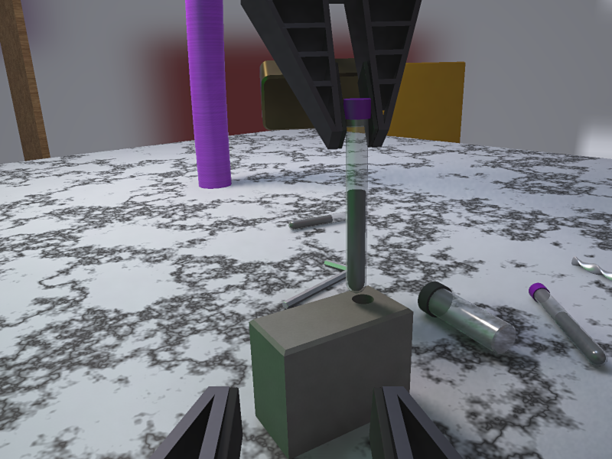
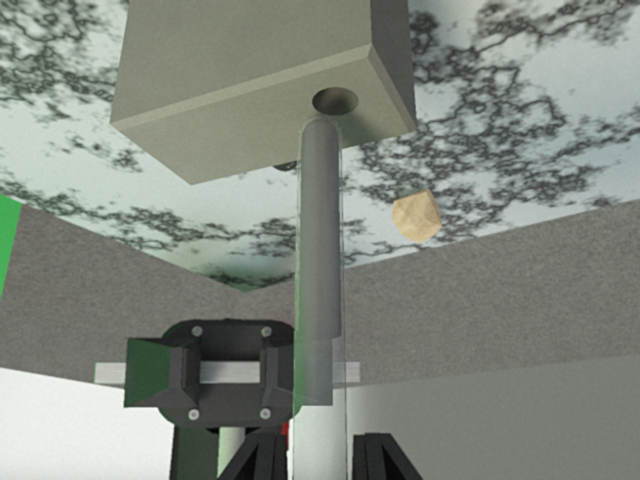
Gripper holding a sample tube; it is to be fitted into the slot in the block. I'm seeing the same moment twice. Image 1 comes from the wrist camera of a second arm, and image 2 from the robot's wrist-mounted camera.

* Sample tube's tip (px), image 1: [356, 292]
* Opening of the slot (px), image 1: [362, 299]
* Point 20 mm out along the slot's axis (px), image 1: [363, 255]
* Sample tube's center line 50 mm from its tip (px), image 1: [356, 177]
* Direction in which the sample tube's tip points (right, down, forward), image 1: [0.03, 0.95, 0.31]
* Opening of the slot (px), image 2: [335, 101]
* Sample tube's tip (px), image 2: [320, 118]
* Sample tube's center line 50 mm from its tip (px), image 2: [320, 368]
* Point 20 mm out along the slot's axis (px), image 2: [336, 189]
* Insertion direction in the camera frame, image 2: [0.00, -0.92, 0.40]
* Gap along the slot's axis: 3.8 mm
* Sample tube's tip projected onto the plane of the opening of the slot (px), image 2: [320, 103]
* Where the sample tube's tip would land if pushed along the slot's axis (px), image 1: [356, 300]
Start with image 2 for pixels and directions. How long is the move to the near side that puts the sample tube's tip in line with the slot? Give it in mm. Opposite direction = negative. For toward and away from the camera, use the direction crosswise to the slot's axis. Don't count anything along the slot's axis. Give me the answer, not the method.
0.4
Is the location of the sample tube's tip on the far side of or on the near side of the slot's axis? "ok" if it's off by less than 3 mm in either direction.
ok
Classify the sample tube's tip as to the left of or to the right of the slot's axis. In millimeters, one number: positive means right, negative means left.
-3.1
